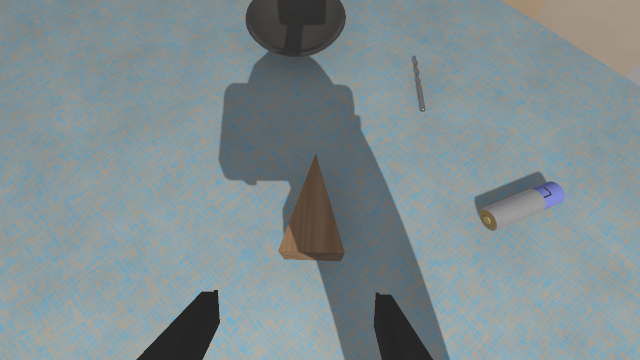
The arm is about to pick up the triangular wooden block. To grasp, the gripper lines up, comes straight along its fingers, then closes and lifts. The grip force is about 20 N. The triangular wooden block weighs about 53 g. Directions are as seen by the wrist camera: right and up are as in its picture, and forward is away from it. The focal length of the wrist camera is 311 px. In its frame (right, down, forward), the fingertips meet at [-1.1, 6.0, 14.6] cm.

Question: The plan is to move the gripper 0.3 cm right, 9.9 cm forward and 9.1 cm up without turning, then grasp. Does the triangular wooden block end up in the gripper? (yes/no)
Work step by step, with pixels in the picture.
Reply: Open fingertips: [263, 139] and [356, 141]
Their height above the table: 5.8 cm
Way in: clear.
Between the pads: nothing. They close 1.4 cm to the side of it.
Answer: no

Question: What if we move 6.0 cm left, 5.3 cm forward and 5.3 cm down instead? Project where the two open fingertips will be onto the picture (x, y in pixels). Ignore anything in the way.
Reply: [152, 355] and [266, 357]
